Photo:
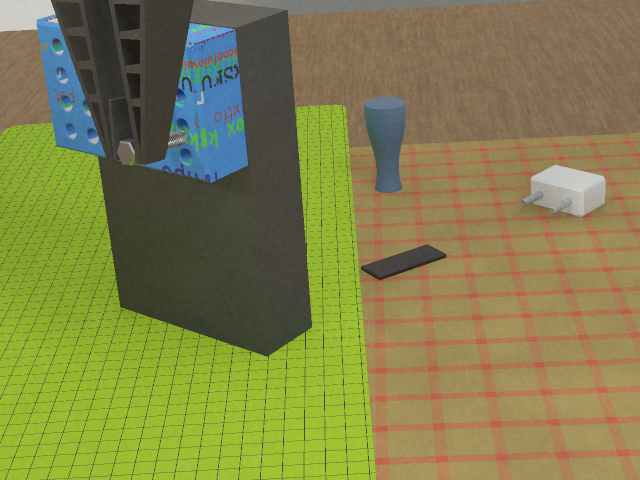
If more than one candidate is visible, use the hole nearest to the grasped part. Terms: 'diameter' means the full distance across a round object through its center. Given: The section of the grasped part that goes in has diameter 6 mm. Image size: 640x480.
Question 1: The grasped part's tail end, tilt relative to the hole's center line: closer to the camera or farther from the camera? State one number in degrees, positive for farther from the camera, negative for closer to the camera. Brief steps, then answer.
Tip at [181, 137]
30 mm back along its center line: [129, 152]
If it were straight, that would be at [129, 159]
The difference has a component of 3.1 px closer to the camera
At about 1.6 px/mm, that's 3.1 / 1.6 = 1.9 mm
Its tail end leans asin(1.9 / 30) = 4° that way, so its tip points farther from the camera
Answer: -4
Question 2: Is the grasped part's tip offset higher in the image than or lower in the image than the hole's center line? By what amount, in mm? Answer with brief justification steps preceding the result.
Tip at [181, 137], hole at [182, 127]
Gap along the axis ≈ 1.7 mm
Pushed straight in, it lands at [184, 135]
Its miss has a component of 8.6 px down in the image
Scale that way ≈ 2.45 px/mm
Offset = 8.6 / 2.45 = 3.5 mm
Answer: 3.5 mm lower
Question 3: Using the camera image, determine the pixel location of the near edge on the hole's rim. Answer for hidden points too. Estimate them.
[187, 125]
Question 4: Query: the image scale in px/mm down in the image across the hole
2.5
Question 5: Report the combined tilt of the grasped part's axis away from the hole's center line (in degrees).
6
